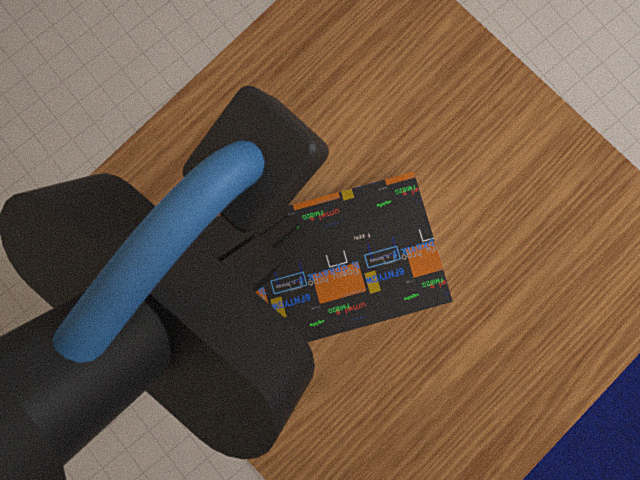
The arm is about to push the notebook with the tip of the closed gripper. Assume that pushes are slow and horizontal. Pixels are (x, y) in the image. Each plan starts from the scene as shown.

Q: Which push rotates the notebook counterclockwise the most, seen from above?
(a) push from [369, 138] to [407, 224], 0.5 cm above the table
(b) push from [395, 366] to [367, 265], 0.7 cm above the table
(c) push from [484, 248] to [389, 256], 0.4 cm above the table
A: (b)

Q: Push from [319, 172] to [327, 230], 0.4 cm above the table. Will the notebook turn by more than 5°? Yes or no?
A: No

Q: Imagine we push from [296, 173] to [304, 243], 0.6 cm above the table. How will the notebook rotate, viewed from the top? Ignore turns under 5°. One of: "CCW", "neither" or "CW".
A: CCW
